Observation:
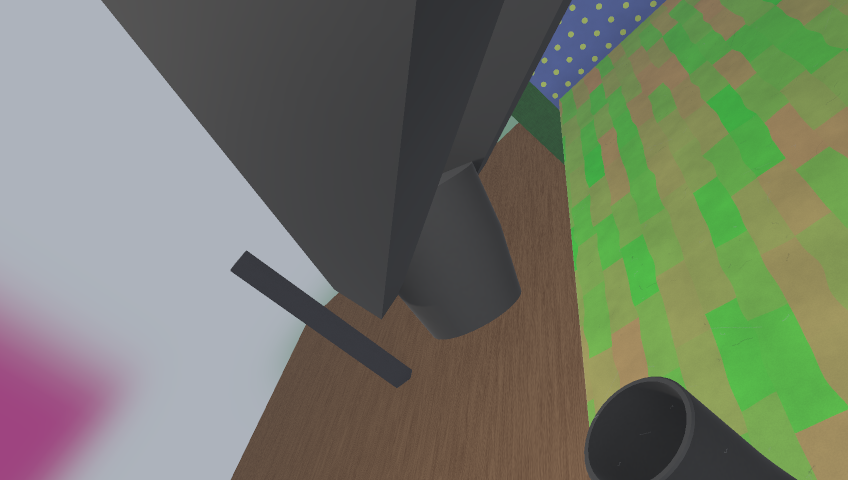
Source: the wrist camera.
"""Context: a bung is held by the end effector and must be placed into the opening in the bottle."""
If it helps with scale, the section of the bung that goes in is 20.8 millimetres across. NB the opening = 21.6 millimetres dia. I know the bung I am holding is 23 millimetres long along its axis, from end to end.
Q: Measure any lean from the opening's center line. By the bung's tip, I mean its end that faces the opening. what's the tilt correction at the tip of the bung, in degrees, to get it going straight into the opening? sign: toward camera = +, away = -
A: -5°
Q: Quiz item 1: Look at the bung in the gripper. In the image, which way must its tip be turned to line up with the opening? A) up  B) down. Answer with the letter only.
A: A
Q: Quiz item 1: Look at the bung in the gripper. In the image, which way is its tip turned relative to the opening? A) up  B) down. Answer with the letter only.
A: B
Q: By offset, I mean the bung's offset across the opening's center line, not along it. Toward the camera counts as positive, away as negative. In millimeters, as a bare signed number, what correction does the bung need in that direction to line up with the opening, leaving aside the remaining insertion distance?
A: 2
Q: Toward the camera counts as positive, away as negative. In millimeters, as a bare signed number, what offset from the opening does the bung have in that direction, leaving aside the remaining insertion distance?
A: -2
